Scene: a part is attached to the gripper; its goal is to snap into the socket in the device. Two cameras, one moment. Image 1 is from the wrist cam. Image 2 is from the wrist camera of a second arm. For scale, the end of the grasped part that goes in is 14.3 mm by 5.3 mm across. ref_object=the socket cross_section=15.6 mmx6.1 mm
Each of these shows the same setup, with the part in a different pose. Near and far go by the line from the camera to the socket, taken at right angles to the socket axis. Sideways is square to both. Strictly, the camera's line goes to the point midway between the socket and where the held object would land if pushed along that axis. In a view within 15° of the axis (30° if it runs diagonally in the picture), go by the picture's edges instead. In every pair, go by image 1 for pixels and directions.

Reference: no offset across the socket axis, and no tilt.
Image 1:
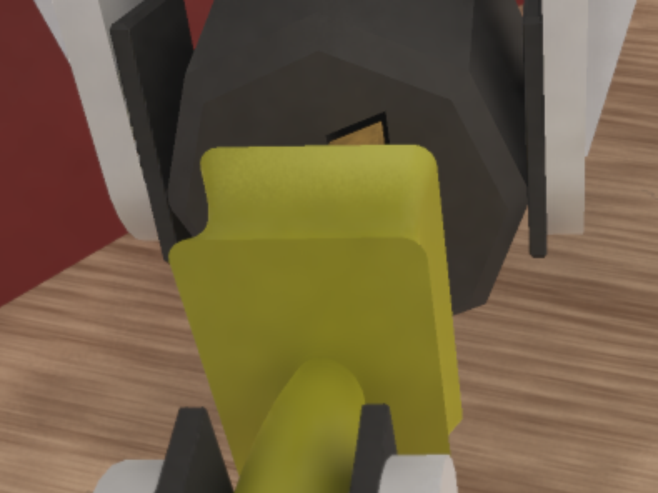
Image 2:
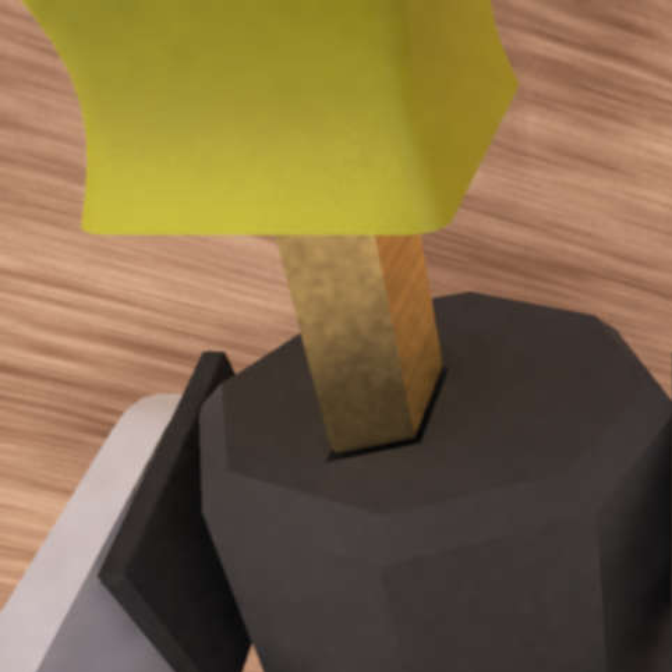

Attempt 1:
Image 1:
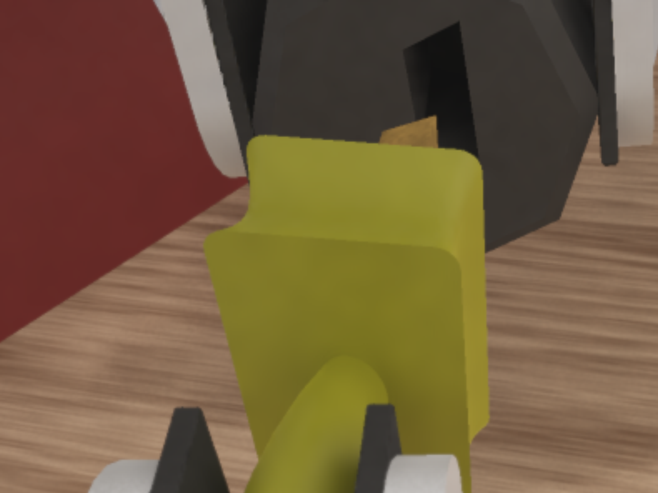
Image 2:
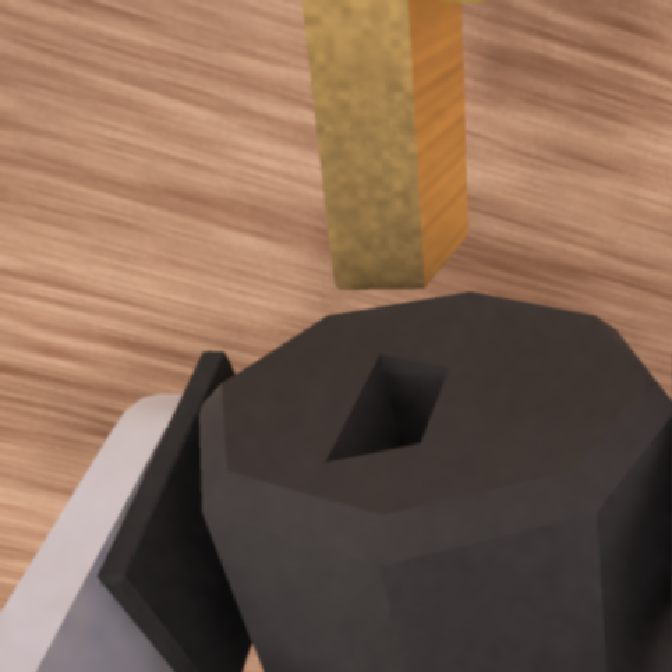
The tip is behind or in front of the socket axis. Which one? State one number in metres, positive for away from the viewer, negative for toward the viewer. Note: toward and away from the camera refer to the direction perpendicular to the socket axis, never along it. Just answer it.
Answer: 0.0030

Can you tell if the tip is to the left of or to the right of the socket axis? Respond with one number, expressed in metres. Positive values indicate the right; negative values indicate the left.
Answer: -0.0017
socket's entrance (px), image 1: (441, 99)

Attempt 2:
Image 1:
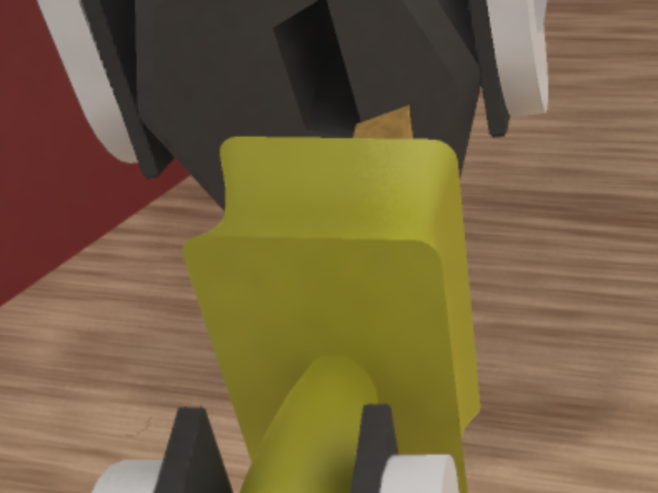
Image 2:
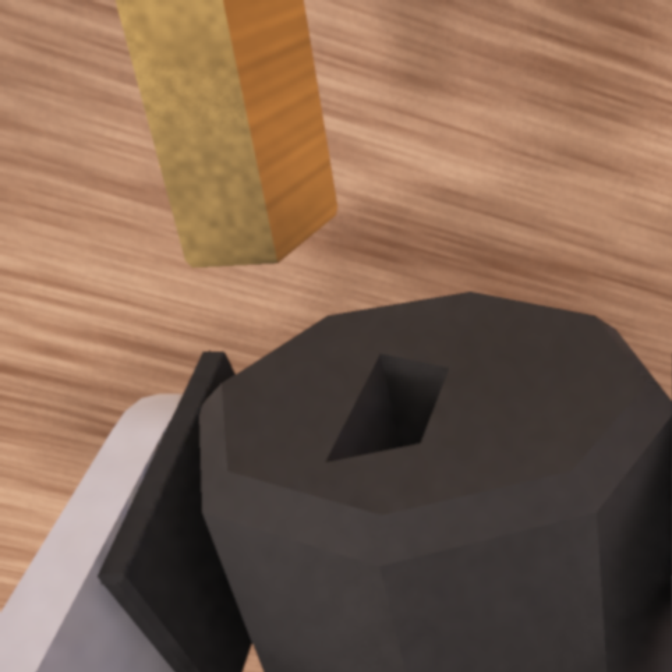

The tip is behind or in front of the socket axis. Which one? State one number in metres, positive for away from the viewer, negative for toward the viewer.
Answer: 0.0006

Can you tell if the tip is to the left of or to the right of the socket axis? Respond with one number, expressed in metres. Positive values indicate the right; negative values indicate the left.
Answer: 0.0089
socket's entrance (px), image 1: (318, 76)

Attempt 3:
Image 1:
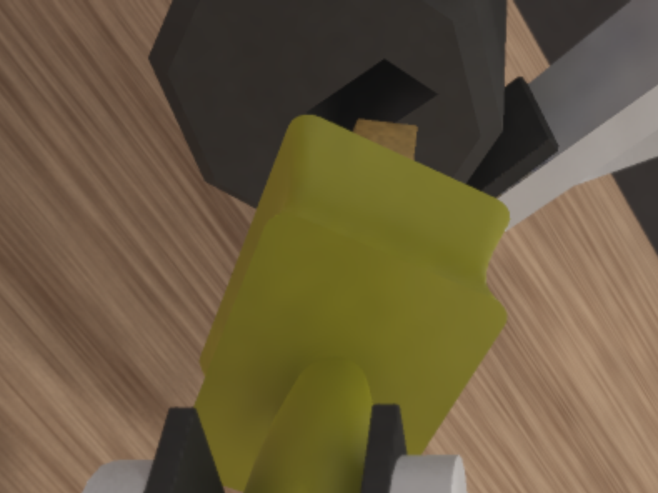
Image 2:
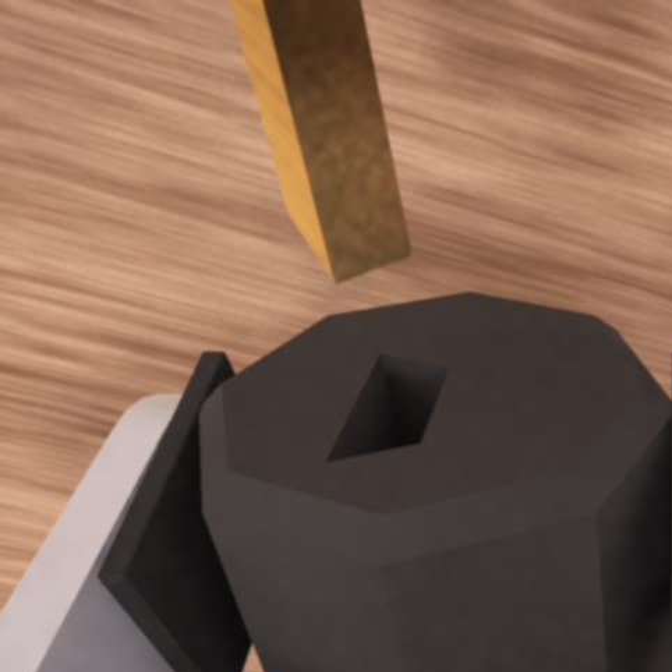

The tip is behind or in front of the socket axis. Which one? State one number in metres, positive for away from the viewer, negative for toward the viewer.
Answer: -0.0014

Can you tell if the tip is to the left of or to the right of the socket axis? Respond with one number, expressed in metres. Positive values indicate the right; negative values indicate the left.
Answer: 0.0012
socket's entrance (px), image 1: (363, 109)

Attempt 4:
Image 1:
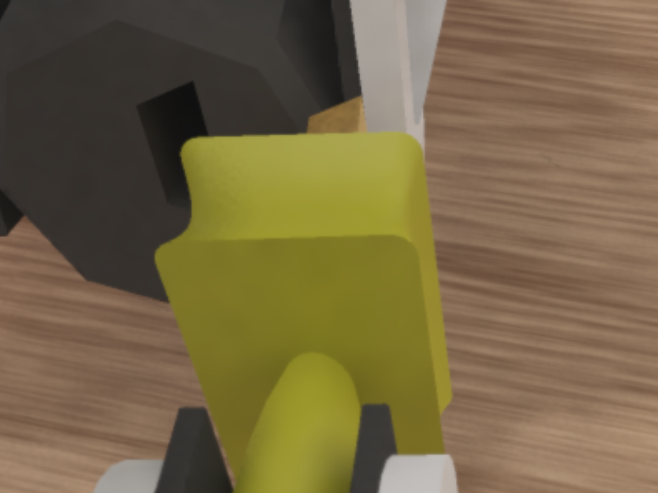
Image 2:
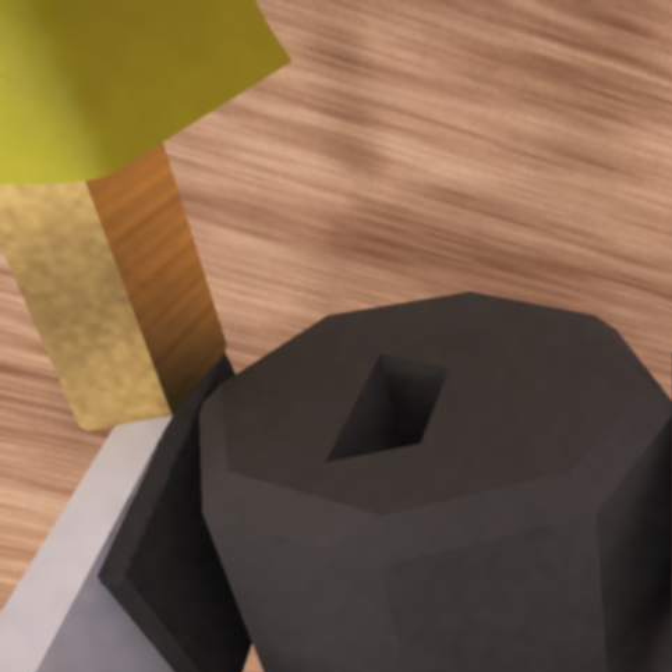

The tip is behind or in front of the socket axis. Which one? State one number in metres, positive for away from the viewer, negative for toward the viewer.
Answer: -0.0068

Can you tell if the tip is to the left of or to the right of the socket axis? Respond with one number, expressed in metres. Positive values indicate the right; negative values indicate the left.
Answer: 0.0150
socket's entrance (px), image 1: (183, 156)
